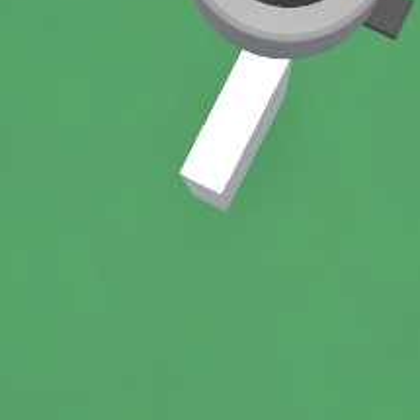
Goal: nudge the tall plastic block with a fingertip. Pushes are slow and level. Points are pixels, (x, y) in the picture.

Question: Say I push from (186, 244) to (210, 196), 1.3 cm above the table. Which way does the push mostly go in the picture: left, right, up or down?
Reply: up

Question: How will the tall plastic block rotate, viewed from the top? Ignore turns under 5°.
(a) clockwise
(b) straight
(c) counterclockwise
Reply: b
